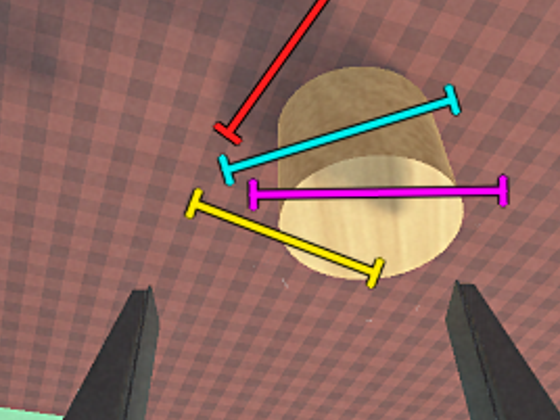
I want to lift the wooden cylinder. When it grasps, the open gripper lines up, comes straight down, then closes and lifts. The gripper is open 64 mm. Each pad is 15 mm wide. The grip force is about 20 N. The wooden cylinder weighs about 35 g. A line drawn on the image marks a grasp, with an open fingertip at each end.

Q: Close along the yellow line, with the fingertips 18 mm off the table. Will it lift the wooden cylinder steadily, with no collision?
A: No.
